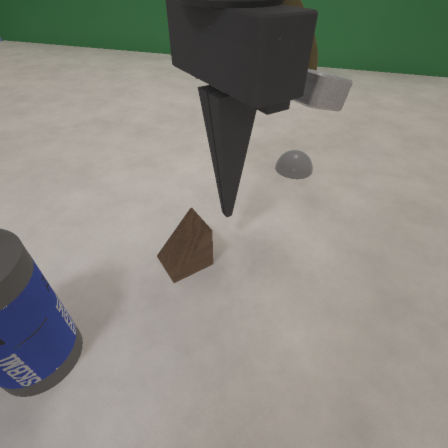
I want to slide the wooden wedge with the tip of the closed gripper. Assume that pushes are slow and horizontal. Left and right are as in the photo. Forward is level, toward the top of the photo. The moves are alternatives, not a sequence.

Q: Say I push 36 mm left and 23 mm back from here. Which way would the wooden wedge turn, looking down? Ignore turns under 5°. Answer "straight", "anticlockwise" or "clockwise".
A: straight

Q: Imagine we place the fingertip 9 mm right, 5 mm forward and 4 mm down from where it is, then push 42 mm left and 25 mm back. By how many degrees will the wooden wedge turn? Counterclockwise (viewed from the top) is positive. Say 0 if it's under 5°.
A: 0

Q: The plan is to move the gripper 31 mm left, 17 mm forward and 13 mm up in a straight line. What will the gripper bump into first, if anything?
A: Nothing

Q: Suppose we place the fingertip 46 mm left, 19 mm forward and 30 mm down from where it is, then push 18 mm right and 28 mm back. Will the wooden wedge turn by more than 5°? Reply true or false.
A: true

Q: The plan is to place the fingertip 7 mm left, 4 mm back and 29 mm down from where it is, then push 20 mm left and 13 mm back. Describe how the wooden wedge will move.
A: It slides along with almost no turn.
